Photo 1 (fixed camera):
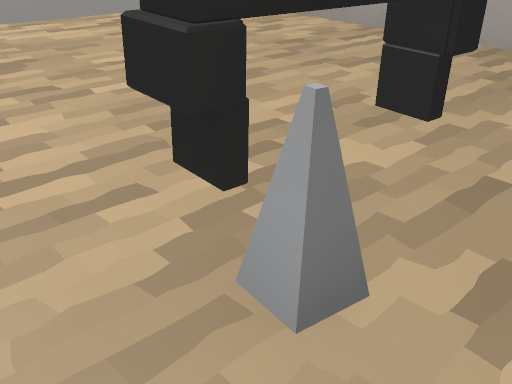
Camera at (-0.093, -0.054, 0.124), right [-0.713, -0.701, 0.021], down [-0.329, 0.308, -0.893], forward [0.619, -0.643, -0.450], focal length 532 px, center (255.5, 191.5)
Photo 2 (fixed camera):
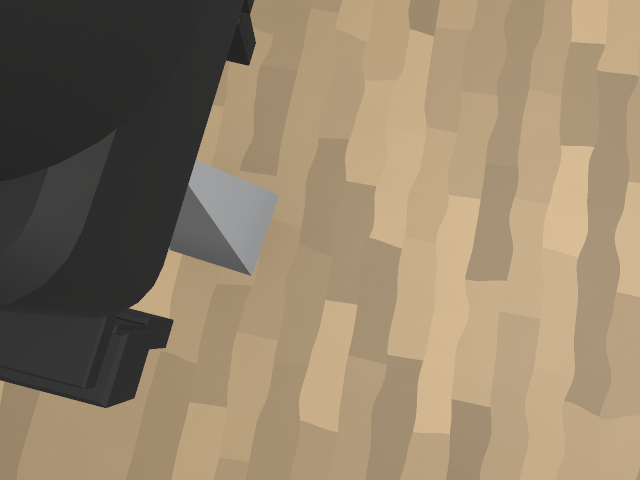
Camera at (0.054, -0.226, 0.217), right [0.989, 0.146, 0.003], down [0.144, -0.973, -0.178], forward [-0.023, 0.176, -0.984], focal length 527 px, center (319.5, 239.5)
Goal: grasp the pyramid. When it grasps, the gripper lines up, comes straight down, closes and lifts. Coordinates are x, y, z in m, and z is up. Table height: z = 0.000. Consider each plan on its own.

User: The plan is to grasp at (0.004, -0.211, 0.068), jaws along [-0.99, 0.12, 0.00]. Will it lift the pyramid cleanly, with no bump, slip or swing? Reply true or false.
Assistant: false

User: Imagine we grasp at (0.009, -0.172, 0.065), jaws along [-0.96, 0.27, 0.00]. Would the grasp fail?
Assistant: No

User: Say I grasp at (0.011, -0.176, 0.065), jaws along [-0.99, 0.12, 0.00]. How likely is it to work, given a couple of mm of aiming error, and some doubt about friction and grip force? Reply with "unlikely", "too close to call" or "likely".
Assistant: likely

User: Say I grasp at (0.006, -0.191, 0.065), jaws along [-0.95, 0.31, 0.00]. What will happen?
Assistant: It's held firmly, and lifts cleanly.

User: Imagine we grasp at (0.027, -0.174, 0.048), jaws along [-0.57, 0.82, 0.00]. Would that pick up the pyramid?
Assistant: No.

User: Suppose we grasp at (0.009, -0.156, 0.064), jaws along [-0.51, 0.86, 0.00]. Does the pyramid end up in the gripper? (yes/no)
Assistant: no

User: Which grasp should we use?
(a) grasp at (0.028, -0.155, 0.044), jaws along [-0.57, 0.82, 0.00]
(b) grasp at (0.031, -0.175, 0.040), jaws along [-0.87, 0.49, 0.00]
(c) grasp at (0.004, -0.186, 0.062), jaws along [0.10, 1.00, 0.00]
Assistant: (c)

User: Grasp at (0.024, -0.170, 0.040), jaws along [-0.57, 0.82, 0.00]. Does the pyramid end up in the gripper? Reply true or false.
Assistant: false
